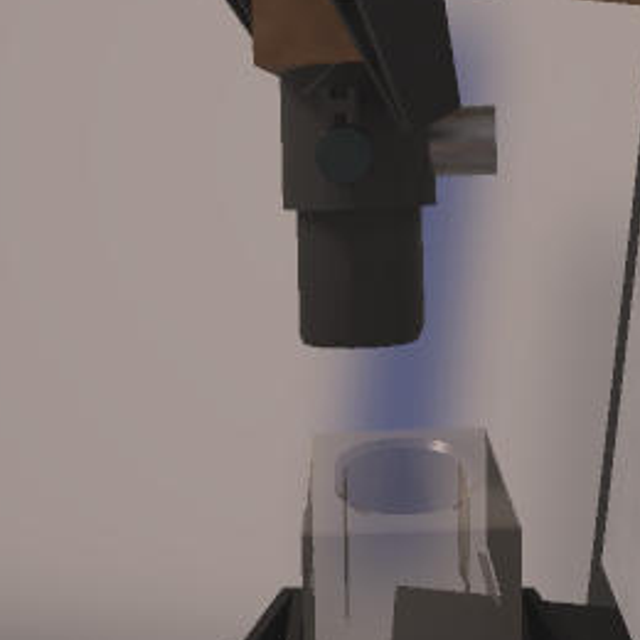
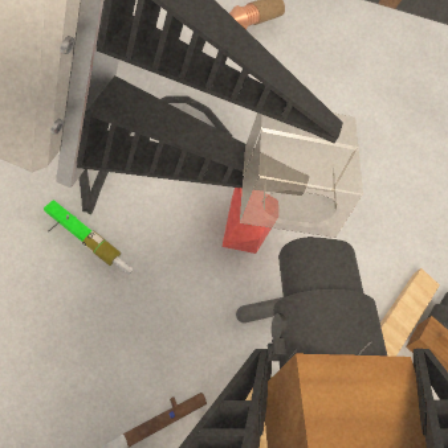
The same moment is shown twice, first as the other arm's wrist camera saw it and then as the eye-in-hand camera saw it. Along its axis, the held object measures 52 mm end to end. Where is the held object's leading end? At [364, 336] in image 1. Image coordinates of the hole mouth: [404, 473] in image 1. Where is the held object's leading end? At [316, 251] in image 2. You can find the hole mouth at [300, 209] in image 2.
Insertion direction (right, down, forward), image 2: [-0.04, -0.71, 0.70]
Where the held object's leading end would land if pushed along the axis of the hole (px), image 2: [314, 202]
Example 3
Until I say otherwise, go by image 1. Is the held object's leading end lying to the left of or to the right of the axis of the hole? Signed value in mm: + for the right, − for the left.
-4.5
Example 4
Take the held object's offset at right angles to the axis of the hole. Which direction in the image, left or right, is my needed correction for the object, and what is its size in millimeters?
Right, 4.5 mm
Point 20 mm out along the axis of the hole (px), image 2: [300, 271]
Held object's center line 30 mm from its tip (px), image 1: [357, 87]
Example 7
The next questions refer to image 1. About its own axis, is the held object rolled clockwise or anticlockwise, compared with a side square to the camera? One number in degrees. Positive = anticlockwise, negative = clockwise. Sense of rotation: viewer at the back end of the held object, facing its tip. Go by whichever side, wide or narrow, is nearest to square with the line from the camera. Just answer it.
-7.2
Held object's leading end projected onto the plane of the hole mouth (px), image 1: [366, 464]
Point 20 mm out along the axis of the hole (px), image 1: [401, 308]
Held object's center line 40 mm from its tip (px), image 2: [343, 410]
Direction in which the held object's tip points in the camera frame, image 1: [0.03, 1.00, -0.03]
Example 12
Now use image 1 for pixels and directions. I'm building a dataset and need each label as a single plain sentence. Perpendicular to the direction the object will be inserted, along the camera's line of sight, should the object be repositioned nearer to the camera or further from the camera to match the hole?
It should be repositioned nearer to the camera.
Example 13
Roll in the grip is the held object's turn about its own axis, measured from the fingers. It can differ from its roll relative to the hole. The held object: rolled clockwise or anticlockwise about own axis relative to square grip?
Clockwise
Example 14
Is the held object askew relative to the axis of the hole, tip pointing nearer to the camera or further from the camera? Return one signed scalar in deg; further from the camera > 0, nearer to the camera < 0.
-7.3
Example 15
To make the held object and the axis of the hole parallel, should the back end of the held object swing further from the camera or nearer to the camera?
Nearer
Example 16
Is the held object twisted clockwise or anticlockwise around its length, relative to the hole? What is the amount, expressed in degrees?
Clockwise, 7.8°
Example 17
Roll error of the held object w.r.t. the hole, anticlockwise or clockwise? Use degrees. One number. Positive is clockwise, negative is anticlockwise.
7.8
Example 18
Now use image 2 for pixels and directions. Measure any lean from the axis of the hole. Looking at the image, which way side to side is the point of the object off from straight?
Left
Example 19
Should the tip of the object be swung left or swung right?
It should be swung right.
